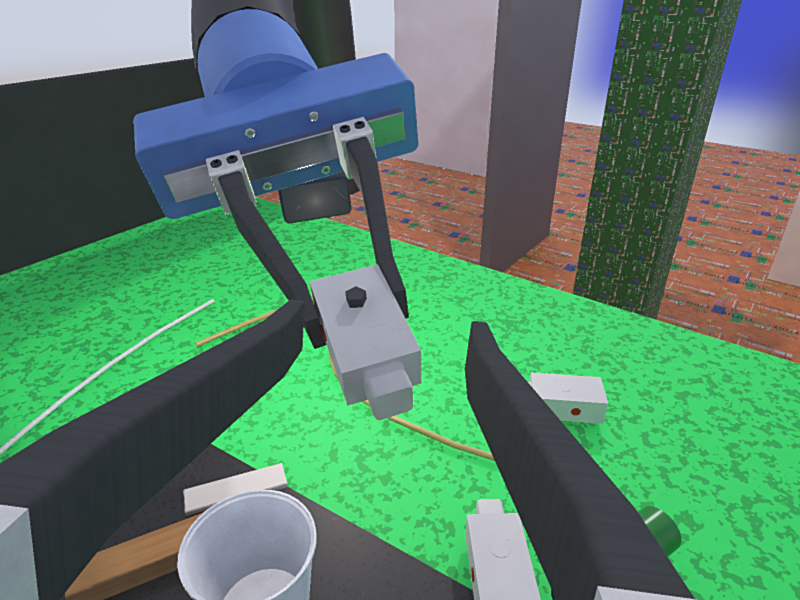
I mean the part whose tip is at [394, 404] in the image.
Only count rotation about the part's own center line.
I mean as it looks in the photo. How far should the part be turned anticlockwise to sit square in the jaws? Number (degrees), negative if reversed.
4
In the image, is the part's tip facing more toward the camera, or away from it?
toward
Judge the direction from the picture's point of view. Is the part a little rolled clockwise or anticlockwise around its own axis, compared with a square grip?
clockwise
